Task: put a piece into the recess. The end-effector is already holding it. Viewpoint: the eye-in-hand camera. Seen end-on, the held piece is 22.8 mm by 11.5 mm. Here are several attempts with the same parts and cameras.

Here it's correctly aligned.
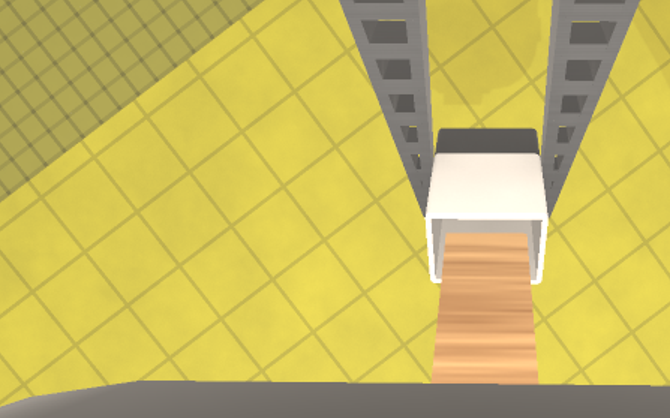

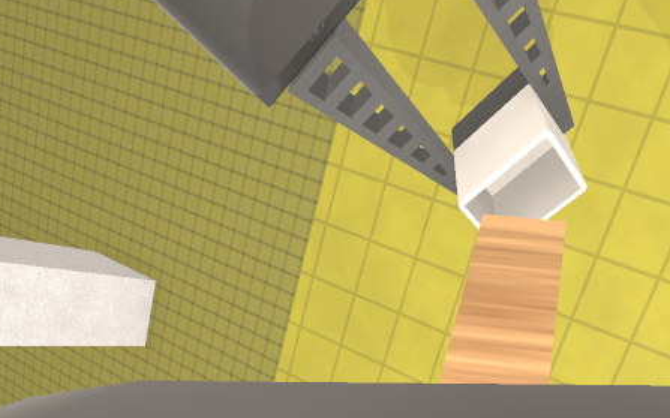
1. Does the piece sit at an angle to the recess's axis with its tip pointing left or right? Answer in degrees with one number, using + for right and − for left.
14
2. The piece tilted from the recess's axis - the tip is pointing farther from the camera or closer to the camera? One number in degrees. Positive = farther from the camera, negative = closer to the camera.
-1
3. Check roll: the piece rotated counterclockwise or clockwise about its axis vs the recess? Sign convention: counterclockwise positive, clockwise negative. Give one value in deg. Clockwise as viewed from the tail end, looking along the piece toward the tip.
-39
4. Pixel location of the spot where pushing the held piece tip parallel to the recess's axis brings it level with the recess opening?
(514, 197)

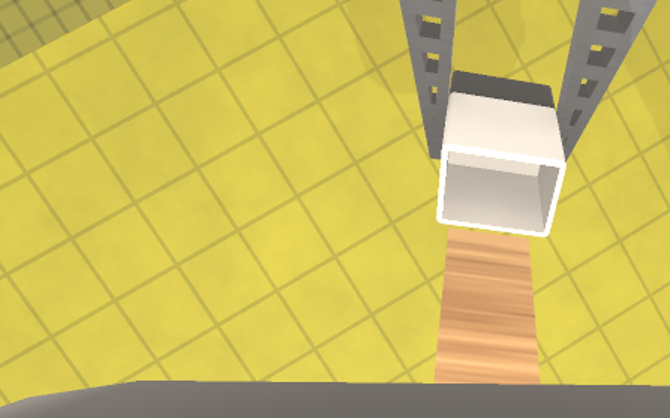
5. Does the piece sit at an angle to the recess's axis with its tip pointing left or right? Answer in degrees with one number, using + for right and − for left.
0
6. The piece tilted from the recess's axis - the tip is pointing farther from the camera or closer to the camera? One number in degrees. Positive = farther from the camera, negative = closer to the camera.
0
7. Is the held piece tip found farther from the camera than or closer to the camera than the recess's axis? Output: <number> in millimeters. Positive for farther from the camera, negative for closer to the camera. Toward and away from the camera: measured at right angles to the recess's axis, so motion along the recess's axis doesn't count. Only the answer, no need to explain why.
12.1
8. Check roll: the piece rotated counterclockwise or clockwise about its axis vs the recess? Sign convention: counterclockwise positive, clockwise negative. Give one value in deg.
0
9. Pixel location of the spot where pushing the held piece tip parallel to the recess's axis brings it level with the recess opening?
(486, 234)

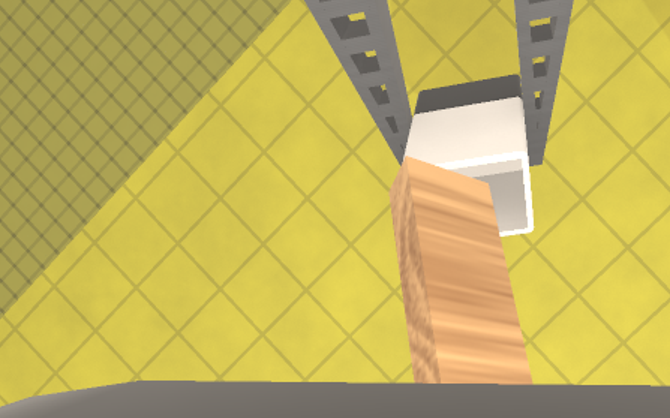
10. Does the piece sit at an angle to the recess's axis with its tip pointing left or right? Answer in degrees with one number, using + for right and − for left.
-12
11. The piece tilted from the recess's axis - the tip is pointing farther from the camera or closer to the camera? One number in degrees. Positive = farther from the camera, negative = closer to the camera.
-17
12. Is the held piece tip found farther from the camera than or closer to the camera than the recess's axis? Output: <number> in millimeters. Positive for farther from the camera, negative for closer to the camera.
-7.0
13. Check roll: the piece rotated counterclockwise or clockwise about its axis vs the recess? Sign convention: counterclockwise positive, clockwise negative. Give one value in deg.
-37
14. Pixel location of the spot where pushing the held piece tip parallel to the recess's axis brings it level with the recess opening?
(440, 173)

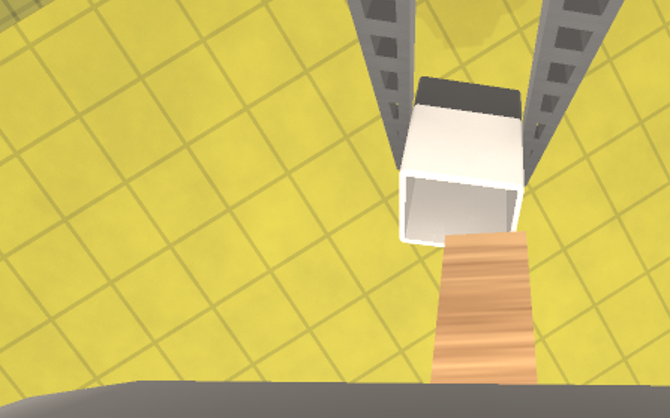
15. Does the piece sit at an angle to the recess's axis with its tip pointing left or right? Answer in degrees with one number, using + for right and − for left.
-1
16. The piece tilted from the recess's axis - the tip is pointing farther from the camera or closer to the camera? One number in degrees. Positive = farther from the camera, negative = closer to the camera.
5
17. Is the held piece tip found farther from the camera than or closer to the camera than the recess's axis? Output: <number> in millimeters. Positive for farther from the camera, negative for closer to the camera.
6.7
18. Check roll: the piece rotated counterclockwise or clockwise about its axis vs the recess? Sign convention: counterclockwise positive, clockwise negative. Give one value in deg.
11
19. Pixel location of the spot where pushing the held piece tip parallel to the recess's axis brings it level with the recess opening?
(486, 238)

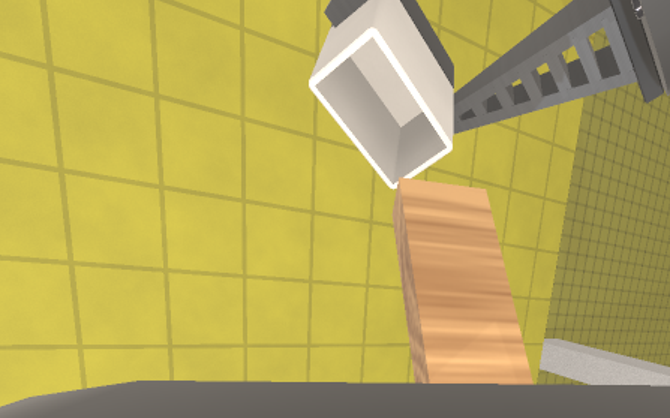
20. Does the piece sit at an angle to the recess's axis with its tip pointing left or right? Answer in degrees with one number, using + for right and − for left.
-10
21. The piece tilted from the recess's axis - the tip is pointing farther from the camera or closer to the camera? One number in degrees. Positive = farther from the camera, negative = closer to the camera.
-10
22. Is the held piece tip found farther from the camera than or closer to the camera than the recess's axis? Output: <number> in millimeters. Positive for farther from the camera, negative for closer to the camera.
8.8
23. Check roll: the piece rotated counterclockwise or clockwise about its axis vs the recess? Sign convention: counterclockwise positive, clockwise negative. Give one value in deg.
42
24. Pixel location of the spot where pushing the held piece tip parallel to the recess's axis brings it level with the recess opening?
(440, 162)

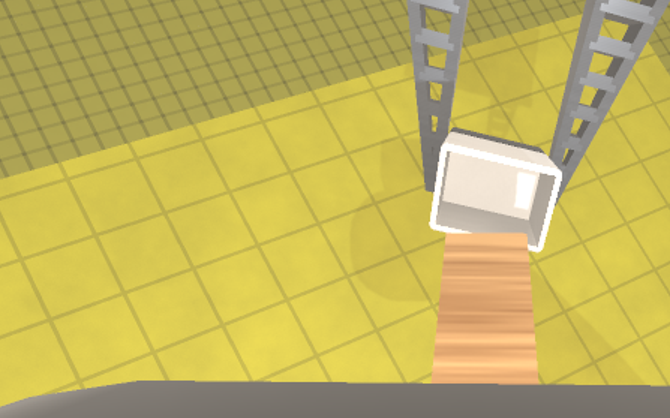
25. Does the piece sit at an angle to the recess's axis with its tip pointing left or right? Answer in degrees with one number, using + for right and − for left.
1
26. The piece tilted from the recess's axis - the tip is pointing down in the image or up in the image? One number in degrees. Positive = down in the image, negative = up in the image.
-17
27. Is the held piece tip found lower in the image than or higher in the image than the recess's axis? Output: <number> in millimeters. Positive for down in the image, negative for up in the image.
12.9
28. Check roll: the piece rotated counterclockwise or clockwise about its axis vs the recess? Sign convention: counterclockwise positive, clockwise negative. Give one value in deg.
12
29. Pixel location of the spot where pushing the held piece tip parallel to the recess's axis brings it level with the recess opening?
(486, 247)
